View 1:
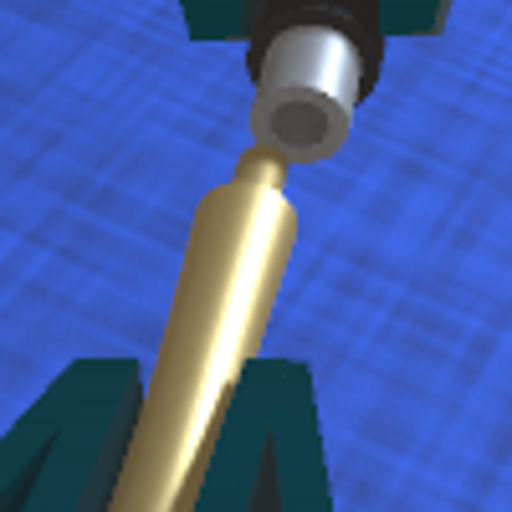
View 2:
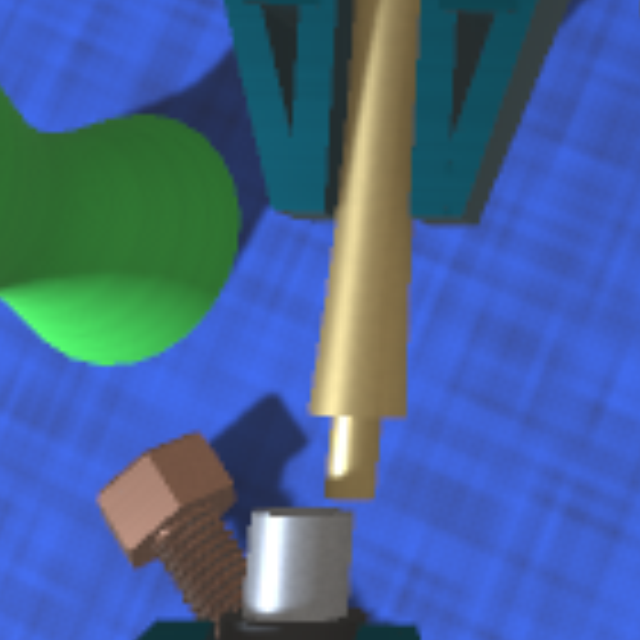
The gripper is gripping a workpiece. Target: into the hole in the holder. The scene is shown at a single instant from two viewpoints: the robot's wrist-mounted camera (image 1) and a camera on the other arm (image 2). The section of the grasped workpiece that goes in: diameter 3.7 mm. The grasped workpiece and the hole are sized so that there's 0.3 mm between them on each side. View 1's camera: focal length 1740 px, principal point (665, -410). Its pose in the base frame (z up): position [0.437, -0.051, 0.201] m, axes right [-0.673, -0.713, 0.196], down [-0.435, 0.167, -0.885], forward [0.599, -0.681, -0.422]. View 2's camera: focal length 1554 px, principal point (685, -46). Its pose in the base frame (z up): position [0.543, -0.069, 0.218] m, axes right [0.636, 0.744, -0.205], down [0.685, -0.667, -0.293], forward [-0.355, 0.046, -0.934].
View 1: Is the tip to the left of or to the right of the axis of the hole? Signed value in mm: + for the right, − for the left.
-1.8
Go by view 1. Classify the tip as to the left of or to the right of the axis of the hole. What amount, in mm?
1.8 mm left
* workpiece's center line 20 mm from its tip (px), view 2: (374, 222)
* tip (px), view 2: (349, 498)
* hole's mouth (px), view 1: (298, 125)
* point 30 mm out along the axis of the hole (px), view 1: (212, 487)
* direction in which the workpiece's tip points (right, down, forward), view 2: [-0.04, 0.97, -0.26]
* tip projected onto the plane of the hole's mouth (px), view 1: (265, 156)
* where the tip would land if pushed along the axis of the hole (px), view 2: (348, 509)
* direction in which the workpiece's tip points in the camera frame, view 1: [-0.01, -0.40, 0.92]
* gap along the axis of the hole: 0.7 mm
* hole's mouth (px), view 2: (303, 511)
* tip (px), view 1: (263, 163)
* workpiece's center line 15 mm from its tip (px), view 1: (215, 326)
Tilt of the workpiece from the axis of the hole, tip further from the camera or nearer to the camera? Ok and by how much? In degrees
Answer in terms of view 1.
0.4° nearer
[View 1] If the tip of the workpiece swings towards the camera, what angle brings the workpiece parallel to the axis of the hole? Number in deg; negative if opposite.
-0.4
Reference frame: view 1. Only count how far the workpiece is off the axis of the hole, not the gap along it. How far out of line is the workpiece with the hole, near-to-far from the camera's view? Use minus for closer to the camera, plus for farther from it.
+3.4 mm
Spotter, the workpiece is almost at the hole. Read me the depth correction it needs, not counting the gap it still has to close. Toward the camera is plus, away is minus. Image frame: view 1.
+3.4 mm
